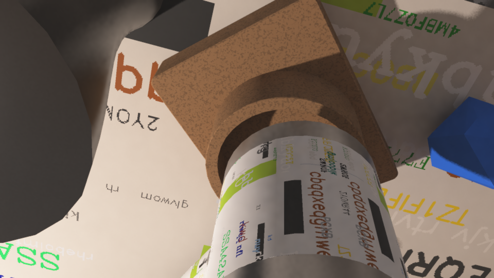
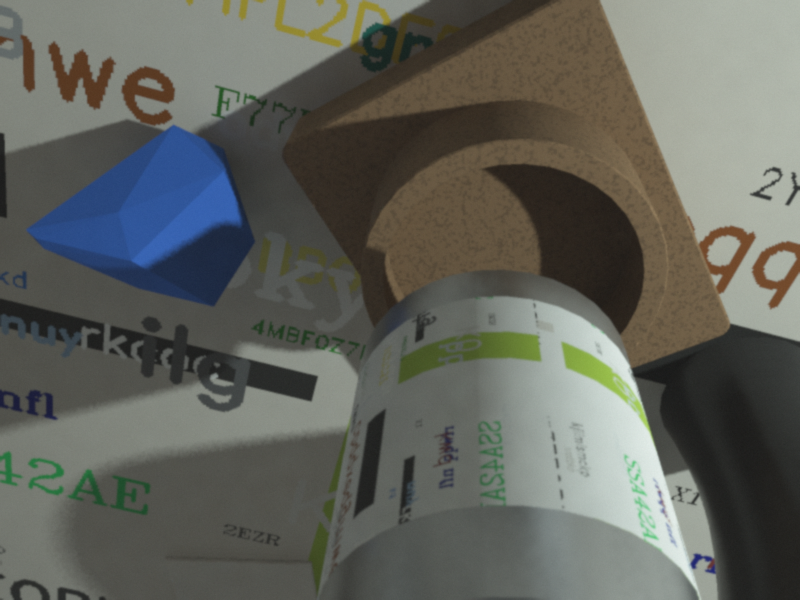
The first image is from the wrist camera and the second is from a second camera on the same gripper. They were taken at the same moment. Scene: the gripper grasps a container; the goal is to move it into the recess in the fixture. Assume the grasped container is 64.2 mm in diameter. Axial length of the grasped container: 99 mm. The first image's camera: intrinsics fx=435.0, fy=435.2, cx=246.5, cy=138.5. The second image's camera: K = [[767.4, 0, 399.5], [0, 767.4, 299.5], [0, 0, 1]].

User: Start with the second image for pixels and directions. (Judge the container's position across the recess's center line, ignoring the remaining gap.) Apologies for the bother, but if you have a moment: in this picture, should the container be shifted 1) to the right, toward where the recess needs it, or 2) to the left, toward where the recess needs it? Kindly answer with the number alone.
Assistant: 1
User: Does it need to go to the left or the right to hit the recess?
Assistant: right
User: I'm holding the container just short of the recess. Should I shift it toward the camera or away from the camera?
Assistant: I should shift it toward the camera.
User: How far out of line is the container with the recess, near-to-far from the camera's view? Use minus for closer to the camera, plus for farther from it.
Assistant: +11.0 mm
